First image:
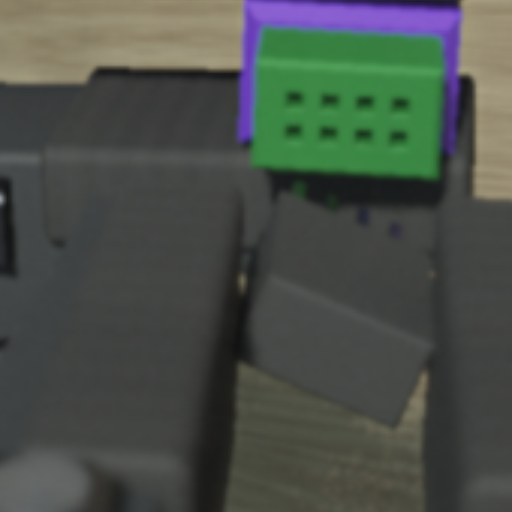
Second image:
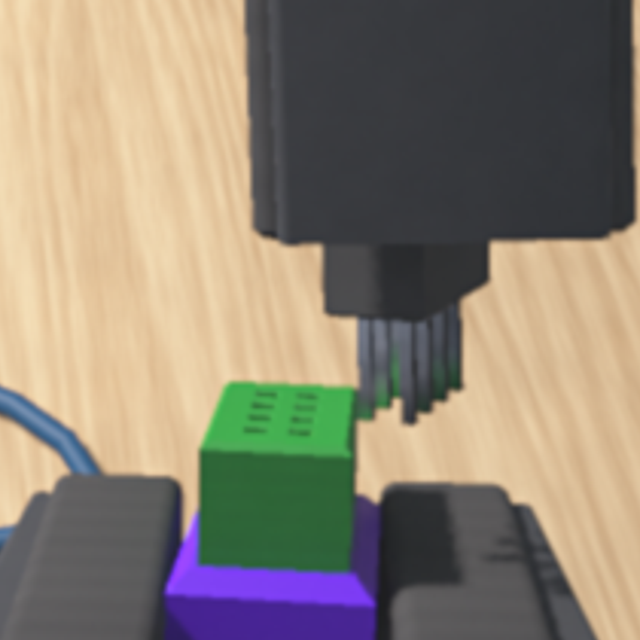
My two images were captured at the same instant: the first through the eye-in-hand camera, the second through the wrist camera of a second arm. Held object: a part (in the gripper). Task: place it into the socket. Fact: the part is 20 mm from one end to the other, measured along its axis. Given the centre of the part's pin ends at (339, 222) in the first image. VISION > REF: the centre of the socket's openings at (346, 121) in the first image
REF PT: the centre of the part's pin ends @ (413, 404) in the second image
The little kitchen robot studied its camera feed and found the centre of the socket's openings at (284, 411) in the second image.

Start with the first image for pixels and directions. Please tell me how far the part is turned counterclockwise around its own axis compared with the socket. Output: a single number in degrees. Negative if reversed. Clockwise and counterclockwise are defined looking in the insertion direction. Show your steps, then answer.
Across its tip, its midline runs from (286, 199) to (392, 245)
Matched to the socket, that would run from (282, 219) to (397, 225)
So it's rolled about 21° clockwise
Answer: -21
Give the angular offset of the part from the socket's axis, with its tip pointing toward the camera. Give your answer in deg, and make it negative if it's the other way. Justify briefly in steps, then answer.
Tip at (339, 222)
20 mm back along its center line: (333, 354)
If it were straight, that would be at (330, 371)
The difference has a component of 17.1 px toward the camera
At about 14.7 px/mm, that's 17.1 / 14.7 = 1.2 mm
Its tail end leans asin(1.2 / 20) = 3° that way, so its tip points away from the camera
Answer: -3
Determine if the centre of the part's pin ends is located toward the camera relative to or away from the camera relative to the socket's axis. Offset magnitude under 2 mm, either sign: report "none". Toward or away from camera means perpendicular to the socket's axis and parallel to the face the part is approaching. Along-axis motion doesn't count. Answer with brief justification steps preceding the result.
The first image: tip at (339, 222), socket at (346, 121)
The second image: tip at (413, 404), socket at (284, 411)
Let g be the gap along the axis, d the offset away from the first image's camera, and s the offset to the right in the first image
s ≈ -0.1 mm
In the first image it looks 7.3 mm out along the axis: 0.4 g + 0.92 d = 7.3
In the second image it looks 0.6 mm out along the axis: 0.96 g - 0.02 d + 0.28 s = 0.6
Solving: g = 0.8 mm, d = 7.6 mm
Answer: away
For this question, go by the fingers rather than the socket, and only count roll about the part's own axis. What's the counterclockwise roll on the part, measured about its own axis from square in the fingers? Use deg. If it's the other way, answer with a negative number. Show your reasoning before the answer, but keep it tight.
Across its tip, its midline runs from (286, 199) to (392, 245)
Square in the fingers, that would run from (282, 219) to (397, 225)
So it's rolled about 21° clockwise
Answer: -21
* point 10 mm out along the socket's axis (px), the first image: (343, 181)
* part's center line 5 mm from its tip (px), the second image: (410, 320)
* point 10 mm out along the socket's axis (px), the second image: (288, 244)
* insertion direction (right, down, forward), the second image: [-0.02, 0.99, 0.12]
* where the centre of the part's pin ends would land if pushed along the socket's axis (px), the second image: (412, 418)
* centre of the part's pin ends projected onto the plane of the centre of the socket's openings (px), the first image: (339, 217)
